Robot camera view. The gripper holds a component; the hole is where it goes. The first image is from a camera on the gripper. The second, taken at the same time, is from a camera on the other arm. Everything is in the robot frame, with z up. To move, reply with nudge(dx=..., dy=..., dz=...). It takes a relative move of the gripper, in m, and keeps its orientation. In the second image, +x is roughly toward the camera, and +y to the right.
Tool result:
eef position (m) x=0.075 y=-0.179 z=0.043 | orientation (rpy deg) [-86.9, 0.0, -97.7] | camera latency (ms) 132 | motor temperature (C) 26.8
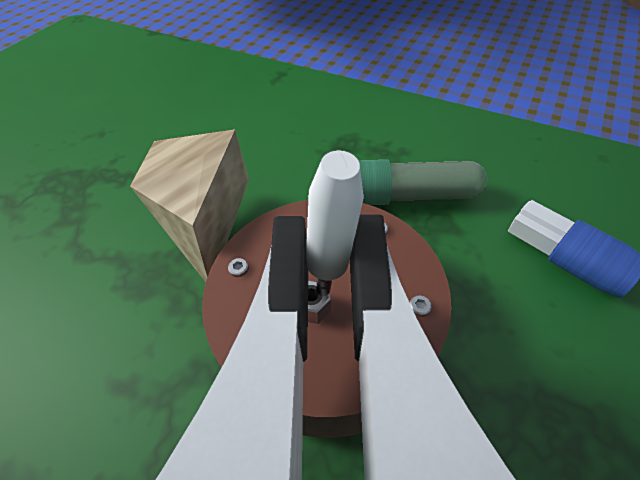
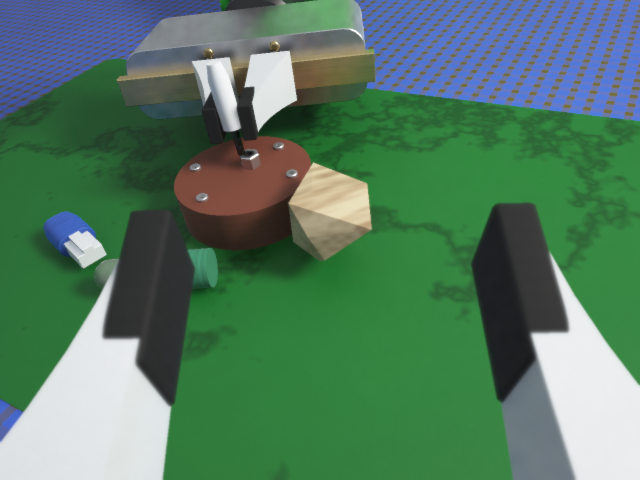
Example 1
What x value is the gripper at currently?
0.075
